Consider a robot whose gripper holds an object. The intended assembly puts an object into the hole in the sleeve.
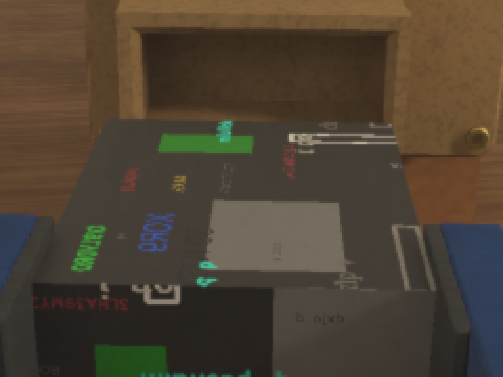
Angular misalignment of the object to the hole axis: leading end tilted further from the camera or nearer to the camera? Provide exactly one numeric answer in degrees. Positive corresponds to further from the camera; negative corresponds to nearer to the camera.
0

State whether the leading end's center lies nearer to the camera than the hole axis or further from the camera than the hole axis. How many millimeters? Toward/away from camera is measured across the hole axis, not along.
4.7 mm further

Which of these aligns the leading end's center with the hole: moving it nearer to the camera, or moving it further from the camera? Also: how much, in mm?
4.7 mm nearer

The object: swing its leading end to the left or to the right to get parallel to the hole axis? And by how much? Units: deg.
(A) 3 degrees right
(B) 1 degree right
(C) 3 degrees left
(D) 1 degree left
C

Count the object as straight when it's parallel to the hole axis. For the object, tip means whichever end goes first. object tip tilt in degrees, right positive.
3

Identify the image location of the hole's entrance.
(264, 85)

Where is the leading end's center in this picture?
(249, 172)

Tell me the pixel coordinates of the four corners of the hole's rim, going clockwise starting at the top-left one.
(139, 35), (389, 38), (383, 133), (142, 132)

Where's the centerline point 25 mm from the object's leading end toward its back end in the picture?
(245, 221)

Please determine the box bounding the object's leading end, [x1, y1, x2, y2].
[106, 117, 391, 224]

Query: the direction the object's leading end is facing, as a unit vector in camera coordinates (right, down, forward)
[-0.01, -0.45, 0.89]

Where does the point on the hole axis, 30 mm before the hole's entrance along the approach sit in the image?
(269, 125)

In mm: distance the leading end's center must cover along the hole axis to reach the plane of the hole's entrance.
Unclear from nearly end-on: about 28 to 56 mm. A look from the side would help.

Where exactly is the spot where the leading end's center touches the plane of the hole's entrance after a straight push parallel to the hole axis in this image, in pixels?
(245, 108)

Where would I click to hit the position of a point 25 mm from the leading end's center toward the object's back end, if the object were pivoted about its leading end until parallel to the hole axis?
(252, 219)
